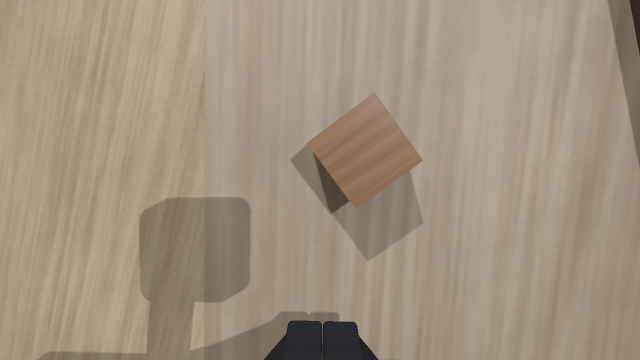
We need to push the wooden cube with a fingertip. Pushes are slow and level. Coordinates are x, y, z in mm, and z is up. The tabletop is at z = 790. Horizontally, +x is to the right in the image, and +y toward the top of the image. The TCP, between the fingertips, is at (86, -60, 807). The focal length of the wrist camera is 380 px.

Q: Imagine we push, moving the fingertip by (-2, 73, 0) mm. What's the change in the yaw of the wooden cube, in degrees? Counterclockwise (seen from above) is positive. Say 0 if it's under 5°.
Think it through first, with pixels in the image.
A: The push goes from (322, 335) to (316, 104).
In the image, it goes mostly up.
The center of mass is at (361, 150).
The push's line passes left of the center of mass.
Pushing up, left of the center of mass, turns it clockwise.
Answer: -48
